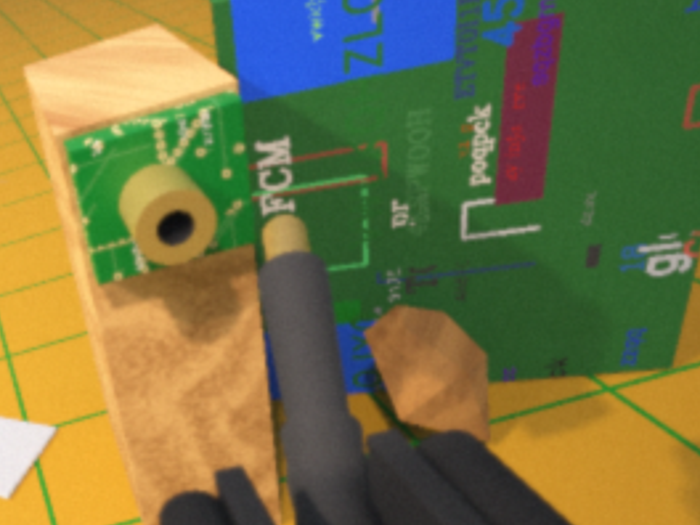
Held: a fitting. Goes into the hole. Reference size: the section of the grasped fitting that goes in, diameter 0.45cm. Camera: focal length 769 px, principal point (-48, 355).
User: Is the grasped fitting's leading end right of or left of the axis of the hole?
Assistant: Right
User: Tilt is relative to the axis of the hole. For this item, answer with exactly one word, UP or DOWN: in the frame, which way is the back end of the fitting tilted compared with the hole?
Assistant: DOWN
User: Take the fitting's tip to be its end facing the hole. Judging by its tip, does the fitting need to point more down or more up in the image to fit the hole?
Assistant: down
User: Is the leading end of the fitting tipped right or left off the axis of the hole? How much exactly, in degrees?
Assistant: 11.9° right
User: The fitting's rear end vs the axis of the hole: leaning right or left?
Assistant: Left
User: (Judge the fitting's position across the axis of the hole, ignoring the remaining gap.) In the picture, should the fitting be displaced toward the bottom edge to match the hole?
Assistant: Yes
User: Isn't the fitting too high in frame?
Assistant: Yes
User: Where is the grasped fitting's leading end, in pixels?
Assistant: (283, 227)
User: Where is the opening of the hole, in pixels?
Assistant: (175, 228)
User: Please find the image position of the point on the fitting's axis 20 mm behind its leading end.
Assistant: (305, 350)
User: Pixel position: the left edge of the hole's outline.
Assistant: (156, 228)
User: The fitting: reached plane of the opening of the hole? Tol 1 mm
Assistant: No
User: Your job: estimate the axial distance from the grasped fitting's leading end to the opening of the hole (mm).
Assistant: 9.7
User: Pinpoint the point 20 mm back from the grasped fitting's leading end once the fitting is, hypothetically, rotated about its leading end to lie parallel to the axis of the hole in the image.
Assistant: (366, 313)
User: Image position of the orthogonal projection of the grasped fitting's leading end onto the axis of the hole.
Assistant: (197, 260)
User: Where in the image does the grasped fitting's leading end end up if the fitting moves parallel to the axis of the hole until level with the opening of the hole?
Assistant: (253, 197)
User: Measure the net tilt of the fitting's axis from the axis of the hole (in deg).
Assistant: 18.1
